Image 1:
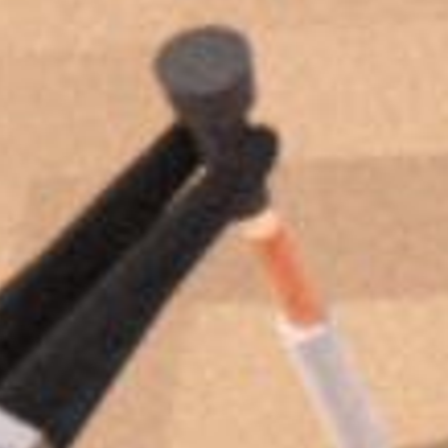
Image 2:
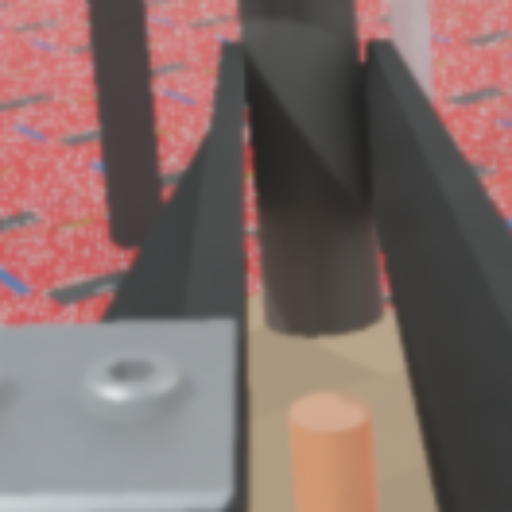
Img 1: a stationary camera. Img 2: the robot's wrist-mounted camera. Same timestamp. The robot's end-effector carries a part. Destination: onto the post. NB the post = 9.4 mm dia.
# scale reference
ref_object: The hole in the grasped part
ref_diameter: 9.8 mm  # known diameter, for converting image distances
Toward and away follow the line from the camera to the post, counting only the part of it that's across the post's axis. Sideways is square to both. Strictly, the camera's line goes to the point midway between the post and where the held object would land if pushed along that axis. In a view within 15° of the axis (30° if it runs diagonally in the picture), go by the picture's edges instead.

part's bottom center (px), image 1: [243, 202]
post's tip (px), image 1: [260, 223]
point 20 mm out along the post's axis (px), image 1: [239, 179]
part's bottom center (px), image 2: [324, 319]
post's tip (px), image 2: [330, 411]
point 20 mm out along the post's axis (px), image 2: [318, 244]
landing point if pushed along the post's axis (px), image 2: [332, 418]
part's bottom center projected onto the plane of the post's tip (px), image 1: [256, 229]
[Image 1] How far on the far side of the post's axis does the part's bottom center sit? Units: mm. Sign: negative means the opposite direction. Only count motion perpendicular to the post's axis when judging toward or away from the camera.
-1.0
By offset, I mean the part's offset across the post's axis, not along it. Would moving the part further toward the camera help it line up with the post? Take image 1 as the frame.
No
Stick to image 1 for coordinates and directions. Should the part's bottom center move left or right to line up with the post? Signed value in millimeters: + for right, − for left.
1.5
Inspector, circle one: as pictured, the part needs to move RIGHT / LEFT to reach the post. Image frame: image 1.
Right
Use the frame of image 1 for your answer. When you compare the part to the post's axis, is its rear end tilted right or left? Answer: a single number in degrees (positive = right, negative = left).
6
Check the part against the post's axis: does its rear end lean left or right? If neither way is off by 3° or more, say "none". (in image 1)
right
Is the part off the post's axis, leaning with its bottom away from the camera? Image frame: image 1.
no
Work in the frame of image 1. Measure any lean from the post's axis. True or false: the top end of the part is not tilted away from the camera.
False
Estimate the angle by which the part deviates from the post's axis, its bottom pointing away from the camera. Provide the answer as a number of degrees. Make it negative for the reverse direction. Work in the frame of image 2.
-7
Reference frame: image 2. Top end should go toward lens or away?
toward
